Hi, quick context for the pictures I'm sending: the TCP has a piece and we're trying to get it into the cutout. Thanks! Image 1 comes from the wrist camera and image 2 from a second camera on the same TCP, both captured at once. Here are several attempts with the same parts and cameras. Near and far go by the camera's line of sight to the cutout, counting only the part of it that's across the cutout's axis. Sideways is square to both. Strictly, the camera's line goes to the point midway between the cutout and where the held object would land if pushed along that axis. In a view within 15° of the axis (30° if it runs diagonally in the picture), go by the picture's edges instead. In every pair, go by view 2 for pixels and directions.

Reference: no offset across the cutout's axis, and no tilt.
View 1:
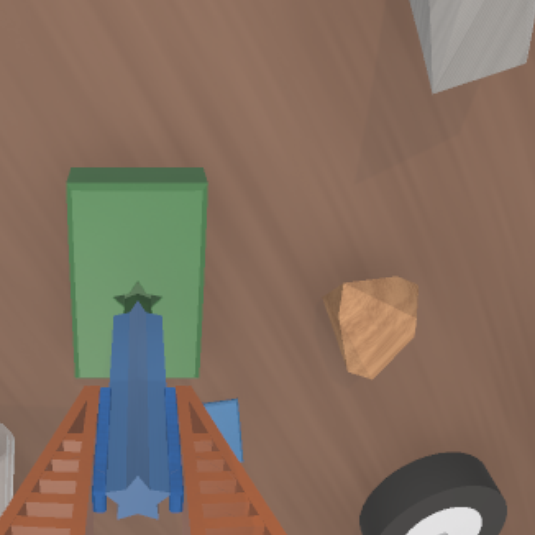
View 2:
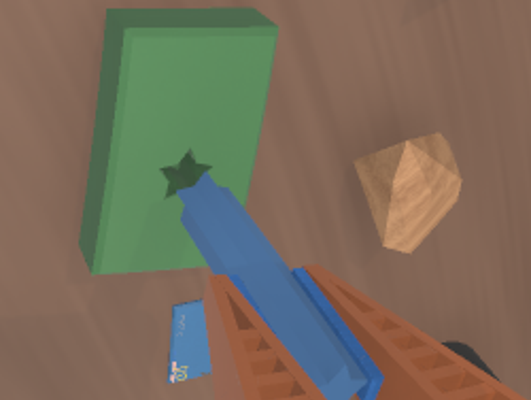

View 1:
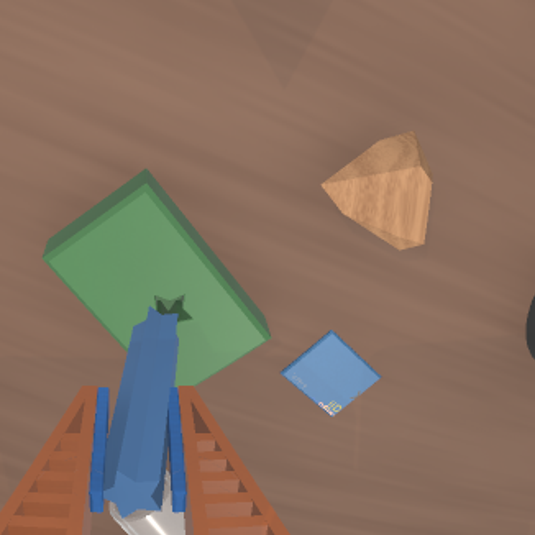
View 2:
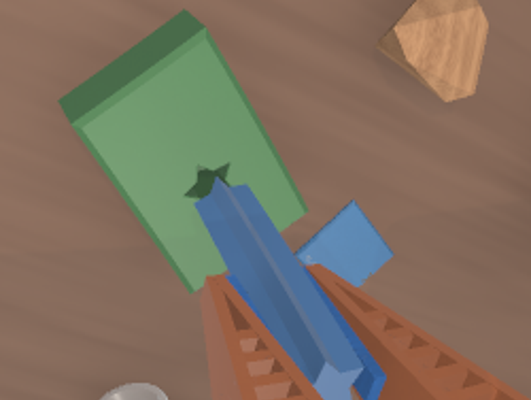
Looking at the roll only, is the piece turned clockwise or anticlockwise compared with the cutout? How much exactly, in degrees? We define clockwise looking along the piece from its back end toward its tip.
Clockwise, 16°

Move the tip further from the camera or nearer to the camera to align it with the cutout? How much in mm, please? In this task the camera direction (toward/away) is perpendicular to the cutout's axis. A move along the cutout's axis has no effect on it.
Further, 5 mm
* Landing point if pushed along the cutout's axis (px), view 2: (199, 171)

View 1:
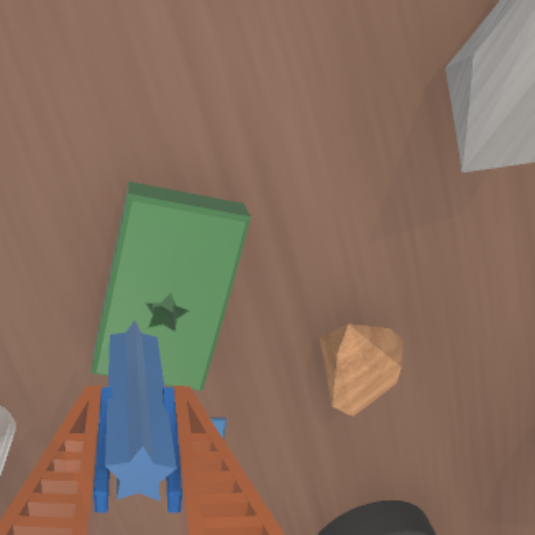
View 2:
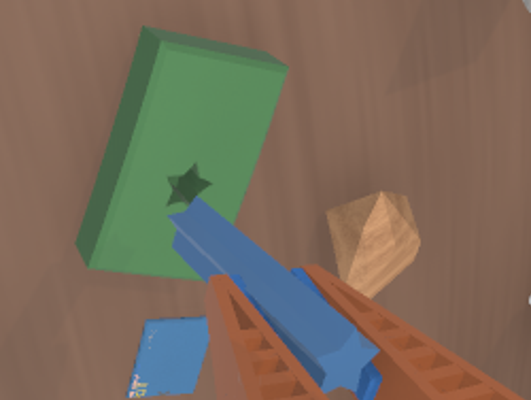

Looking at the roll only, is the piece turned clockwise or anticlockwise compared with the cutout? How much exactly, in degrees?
Anticlockwise, 8°

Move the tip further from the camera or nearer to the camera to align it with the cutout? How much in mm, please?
Further, 8 mm
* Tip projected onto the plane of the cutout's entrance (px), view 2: (152, 174)

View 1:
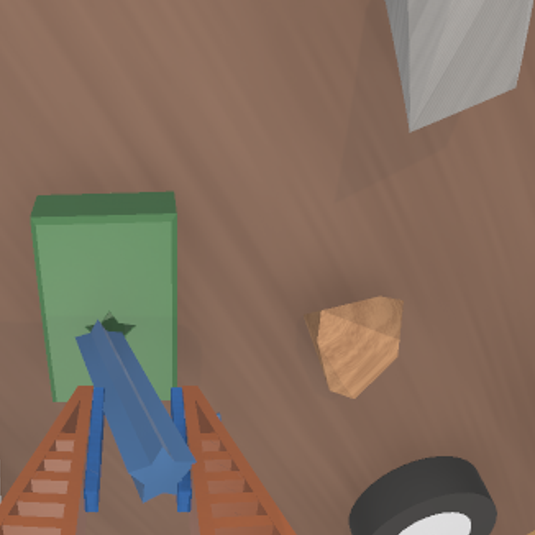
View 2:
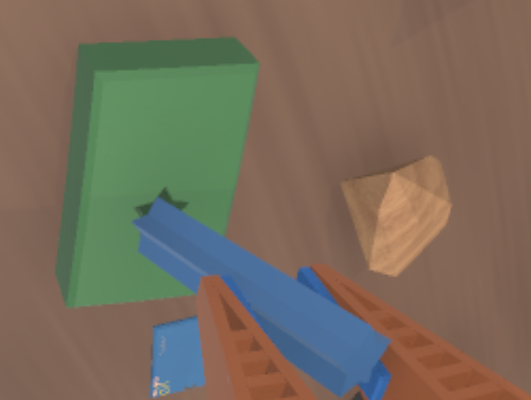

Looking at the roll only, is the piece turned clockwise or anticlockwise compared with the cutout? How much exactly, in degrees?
Clockwise, 2°

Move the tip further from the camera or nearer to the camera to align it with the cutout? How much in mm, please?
Further, 1 mm
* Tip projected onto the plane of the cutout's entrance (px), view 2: (148, 213)

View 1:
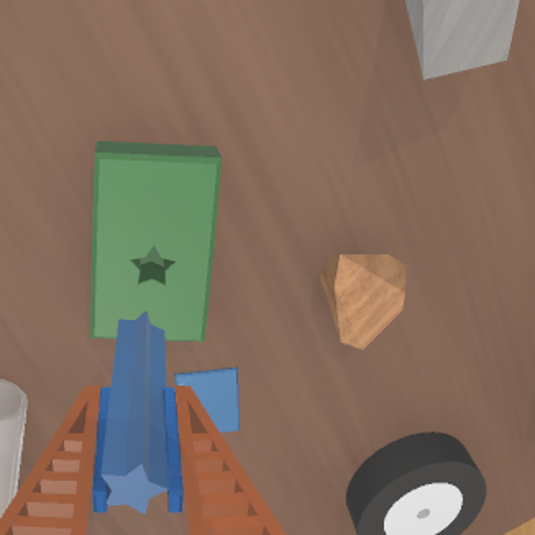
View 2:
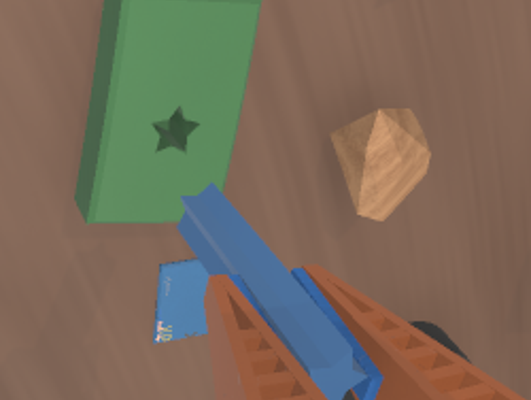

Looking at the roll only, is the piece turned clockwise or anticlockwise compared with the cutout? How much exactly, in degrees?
Clockwise, 12°

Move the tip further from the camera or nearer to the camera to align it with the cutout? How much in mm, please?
Nearer, 1 mm
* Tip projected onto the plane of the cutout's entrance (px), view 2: (157, 150)

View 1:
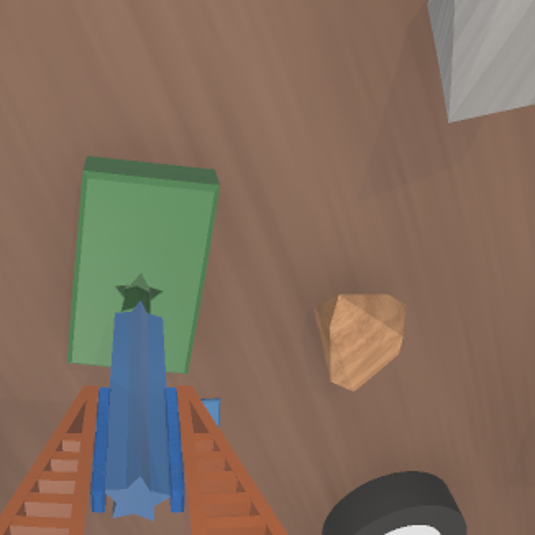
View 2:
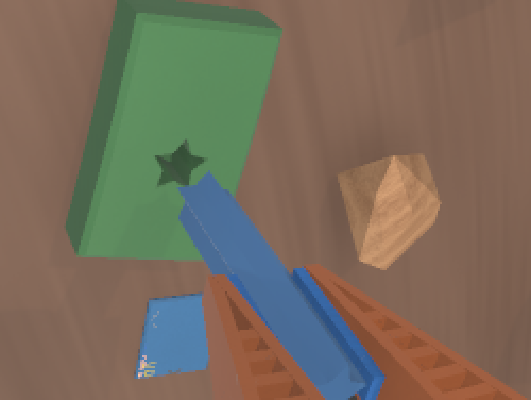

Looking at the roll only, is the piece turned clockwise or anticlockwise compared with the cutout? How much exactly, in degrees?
0°

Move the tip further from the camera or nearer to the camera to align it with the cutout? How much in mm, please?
0 mm
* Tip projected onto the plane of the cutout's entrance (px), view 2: (178, 166)
